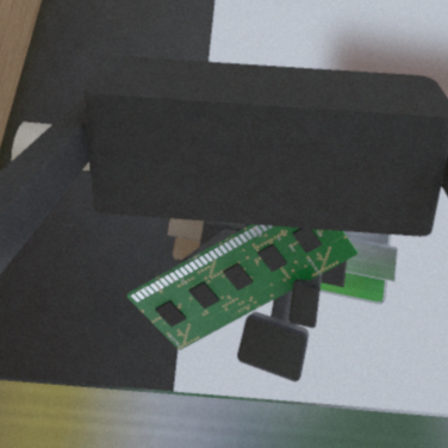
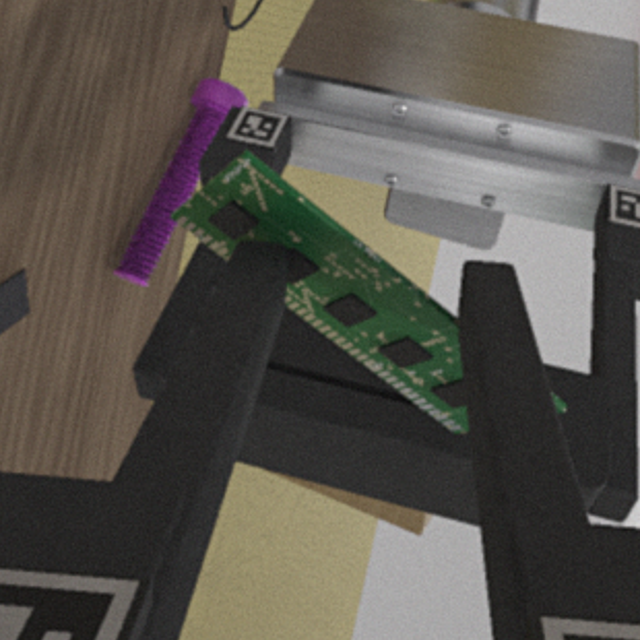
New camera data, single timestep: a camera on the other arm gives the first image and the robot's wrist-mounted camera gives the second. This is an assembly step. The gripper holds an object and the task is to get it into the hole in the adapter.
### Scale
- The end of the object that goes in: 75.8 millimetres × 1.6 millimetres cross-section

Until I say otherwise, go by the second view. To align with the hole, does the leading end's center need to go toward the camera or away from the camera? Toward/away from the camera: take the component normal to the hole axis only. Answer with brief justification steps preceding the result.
The second view: leading end at (320, 327), hole at (352, 385)
The first view: leading end at (219, 243), hole at (242, 187)
Let g be the gap along the axis, d the offset away from the second view's camera, and s the offset to the right in the second view
s ≈ -6.9 mm
In the second view it looks 10.8 mm out along the axis: 0.41 g + 0.91 d + 0.04 s = 10.8
In the first view it looks 18.4 mm out along the axis: 0.78 g + 0.59 d + 0.2 s = 18.4
Solving: g = 24.5 mm, d = 1.1 mm
Answer: toward
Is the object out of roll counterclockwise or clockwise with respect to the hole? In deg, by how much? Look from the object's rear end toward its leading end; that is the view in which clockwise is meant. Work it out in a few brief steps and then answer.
Across its leading end, its midline runs from (178, 219) to (450, 426)
Matched to the hole, that would run from (164, 242) to (457, 401)
So it's rolled about 9° clockwise
Answer: clockwise, 9 deg
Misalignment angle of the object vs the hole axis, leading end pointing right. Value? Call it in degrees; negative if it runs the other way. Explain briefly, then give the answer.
Leading end at (320, 327)
30 mm back along its center line: (404, 291)
If it were straight, that would be at (319, 244)
The difference has a component of 85.7 px right
At about 5.65 px/mm, that's 85.7 / 5.65 = 15.2 mm
Its rear end leans asin(15.2 / 30) = 30° that way, so its leading end points left
Answer: -30
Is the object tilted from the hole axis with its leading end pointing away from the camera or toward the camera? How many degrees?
away, 14 deg
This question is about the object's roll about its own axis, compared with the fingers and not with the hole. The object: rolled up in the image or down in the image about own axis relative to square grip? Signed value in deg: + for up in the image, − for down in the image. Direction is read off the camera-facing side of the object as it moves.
21
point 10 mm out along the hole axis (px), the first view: (241, 212)
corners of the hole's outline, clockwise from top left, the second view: (198, 342), (515, 422), (514, 431), (194, 350)
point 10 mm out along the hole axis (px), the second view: (353, 365)
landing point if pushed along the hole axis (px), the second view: (321, 380)
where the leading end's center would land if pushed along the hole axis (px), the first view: (221, 184)
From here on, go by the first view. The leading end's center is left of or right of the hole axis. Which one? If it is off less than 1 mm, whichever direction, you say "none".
left
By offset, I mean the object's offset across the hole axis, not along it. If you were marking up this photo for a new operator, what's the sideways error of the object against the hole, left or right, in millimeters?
Left, 6.9 mm
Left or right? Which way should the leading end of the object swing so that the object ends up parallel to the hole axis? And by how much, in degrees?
right, 33 deg
